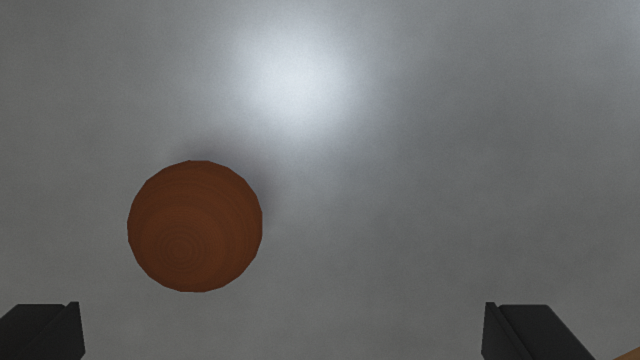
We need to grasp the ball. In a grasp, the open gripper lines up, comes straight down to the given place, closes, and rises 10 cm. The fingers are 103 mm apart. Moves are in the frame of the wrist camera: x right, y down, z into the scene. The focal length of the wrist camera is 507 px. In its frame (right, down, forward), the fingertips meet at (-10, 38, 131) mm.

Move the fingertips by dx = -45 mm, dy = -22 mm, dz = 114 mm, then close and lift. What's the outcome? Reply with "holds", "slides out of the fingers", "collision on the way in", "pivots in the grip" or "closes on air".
holds
